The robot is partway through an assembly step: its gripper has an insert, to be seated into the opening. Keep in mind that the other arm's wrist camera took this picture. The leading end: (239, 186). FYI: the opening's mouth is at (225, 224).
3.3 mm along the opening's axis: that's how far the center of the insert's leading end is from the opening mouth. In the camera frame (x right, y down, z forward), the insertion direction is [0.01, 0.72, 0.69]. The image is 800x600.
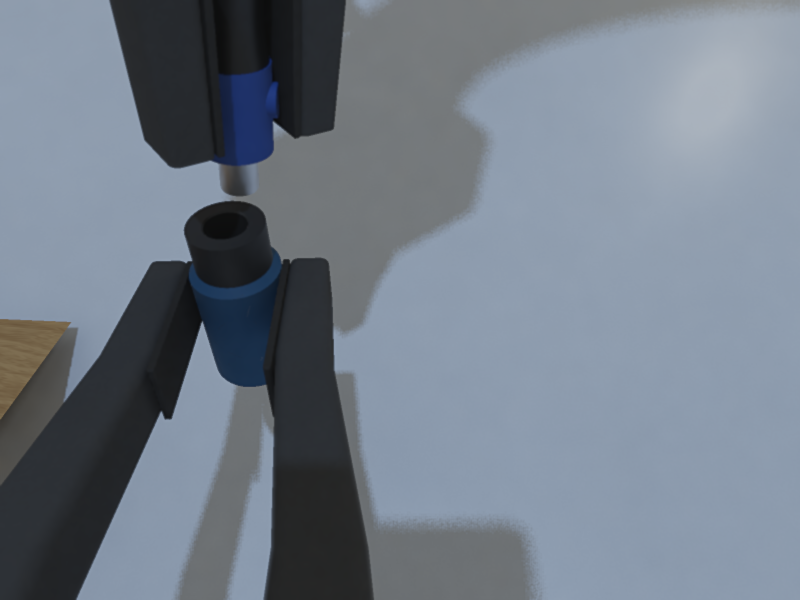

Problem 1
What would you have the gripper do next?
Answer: Tilt the insert's back end 6.7 deg left, pivoting on its leading end. Shift the insert 4.3 mm left and 6.7 mm closer to the camera. Then guide it straight in.
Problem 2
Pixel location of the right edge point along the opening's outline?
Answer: (247, 220)
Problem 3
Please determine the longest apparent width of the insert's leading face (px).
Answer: 39 px
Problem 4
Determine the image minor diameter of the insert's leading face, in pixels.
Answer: 20 px
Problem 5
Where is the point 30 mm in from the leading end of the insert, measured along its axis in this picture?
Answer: (229, 30)
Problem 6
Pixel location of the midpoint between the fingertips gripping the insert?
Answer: (243, 132)
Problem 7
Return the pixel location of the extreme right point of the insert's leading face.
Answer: (259, 185)
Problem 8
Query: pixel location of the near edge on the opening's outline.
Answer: (227, 237)
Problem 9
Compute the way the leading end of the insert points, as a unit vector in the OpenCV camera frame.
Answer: [-0.09, 0.76, 0.64]
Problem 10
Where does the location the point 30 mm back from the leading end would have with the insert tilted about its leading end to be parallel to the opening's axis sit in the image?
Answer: (207, 34)
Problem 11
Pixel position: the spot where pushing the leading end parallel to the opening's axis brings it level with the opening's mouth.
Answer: (242, 200)
